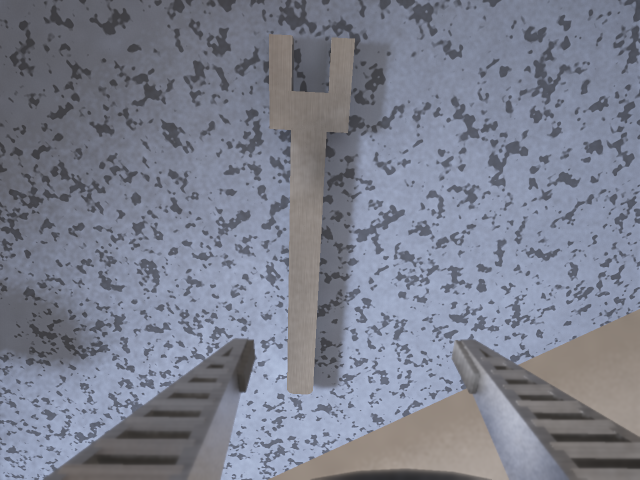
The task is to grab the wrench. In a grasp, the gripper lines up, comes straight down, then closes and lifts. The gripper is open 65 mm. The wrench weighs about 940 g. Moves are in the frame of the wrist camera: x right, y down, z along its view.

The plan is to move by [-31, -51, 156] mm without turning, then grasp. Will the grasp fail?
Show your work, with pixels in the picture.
Open fingertips: [253, 220] and [335, 220]
Their height above the table: 4 mm
Way in: clear.
The fingers overlap it by 11 mm from their tips.
Width at the pads: 24 mm
Once gripped, the pads press on it head-on.
Weight: about 940 g
Center of mass: [305, 232], 9 mm horizontally from the middle of where it's gripped
The pads can hold that.
Answer: No.
